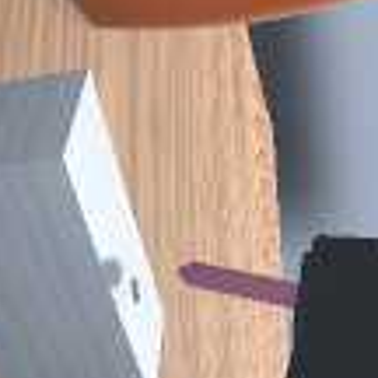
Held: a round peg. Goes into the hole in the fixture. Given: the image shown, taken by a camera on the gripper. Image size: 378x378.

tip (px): (179, 271)
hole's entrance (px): (135, 290)
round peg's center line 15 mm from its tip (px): (259, 288)
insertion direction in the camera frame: [-1.00, 0.09, 0.02]
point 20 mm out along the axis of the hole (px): (248, 279)
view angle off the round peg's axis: 66 degrees
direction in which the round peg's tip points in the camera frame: [-0.95, -0.21, 0.23]
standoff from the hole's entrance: 8.3 mm
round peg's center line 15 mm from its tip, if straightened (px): (265, 262)
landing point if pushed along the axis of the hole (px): (133, 276)
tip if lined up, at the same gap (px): (181, 286)
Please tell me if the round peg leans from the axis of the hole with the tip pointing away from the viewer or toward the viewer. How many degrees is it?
Unclear from this view: somewhere between 5 degrees toward and 25 degrees away. I'd look again from closer, or from another side.
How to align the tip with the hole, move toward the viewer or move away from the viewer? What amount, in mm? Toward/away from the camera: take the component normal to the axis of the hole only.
Hard to tell from this view: probably between 6.0 mm toward and 6.0 mm away. A closer look or another angle would help.
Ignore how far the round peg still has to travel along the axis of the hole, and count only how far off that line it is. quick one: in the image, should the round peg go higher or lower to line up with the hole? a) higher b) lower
b
